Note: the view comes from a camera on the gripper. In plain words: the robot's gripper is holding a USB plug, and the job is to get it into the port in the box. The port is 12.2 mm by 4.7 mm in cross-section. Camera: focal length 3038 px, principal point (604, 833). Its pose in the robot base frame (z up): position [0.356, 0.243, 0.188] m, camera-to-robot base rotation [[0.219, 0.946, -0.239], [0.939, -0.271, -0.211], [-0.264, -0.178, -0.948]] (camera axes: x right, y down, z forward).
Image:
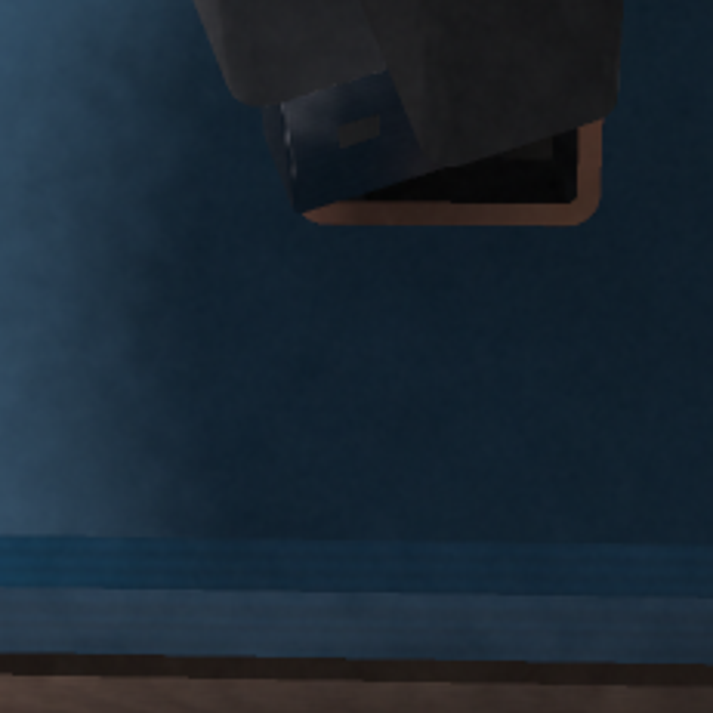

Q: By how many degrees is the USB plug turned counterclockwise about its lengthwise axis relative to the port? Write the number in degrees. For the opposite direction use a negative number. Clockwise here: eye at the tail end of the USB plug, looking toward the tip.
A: 23.1
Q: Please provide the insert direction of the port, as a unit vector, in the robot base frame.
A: [-0.05, -0.20, -0.98]
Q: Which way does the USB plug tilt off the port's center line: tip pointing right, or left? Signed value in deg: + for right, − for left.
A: -7.3
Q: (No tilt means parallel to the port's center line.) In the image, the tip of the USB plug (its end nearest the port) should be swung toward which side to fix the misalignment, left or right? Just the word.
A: right
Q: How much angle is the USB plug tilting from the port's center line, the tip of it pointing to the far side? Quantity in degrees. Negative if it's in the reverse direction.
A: -5.7
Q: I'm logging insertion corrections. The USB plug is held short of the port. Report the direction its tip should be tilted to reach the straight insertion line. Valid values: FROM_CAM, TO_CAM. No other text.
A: FROM_CAM
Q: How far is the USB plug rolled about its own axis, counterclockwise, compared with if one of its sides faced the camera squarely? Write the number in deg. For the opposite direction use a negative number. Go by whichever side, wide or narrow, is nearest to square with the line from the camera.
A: 16.7
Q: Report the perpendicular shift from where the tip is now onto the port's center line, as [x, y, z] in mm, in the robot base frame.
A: [0.3, 1.8, -0.4]
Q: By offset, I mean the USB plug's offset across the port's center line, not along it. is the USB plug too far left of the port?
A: yes
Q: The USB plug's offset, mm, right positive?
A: -1.9 mm
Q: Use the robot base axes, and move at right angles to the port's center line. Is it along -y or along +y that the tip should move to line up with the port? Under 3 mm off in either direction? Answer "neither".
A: neither
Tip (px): (402, 138)
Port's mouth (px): (448, 155)
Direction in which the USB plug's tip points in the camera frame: [-0.03, 0.31, 0.95]
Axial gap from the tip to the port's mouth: 2.4 mm
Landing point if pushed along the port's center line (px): (408, 158)
